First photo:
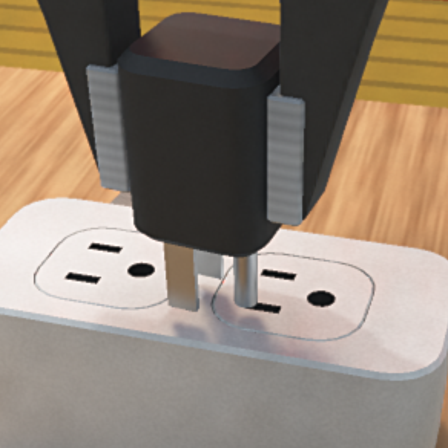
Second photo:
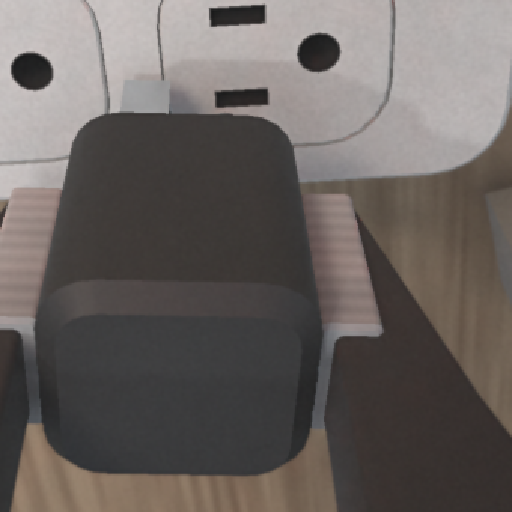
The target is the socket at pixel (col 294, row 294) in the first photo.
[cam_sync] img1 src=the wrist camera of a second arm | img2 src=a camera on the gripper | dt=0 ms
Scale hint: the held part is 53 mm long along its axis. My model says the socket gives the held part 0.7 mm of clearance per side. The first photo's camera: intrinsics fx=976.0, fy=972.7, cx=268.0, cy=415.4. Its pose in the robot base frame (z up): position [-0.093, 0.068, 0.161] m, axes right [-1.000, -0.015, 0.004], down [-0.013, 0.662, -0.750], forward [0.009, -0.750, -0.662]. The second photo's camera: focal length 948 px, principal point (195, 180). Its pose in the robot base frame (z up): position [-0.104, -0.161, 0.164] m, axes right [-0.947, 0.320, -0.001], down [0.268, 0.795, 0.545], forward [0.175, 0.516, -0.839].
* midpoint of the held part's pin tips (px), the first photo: (219, 297)
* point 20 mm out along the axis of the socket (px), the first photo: (296, 210)
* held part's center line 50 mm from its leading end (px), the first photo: (210, 56)
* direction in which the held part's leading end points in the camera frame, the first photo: [0.00, 0.75, 0.67]
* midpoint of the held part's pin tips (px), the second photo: (183, 124)
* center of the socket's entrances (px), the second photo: (276, 55)
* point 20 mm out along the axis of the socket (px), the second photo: (288, 127)
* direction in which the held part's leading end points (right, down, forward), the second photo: [0.00, -0.55, 0.84]
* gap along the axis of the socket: 2.5 mm
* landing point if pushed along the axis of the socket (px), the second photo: (183, 116)
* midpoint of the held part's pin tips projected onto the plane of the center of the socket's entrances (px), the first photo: (219, 306)
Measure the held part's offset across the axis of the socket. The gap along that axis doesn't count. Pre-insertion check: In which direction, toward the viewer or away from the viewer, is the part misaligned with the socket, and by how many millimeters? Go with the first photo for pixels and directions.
Toward the viewer, 4.5 mm
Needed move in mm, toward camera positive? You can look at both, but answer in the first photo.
-4.5 mm
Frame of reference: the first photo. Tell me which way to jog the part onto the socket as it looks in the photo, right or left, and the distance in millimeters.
Right, 15.5 millimeters
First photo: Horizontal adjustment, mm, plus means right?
15.5 mm
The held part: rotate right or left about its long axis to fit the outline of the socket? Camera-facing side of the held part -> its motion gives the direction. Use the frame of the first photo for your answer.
right
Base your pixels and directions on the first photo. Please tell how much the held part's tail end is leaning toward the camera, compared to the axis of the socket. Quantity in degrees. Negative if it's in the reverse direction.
0
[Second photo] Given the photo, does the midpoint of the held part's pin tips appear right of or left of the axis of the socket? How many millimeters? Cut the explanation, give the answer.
left, 13.7 mm
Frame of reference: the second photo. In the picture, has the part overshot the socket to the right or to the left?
It has overshot to the left.
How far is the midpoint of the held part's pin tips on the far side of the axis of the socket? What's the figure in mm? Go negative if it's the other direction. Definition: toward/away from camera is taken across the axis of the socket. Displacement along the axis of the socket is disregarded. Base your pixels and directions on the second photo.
8.6
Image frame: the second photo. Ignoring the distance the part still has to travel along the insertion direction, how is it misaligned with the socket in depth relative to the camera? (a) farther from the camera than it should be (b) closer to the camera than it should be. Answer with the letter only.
a
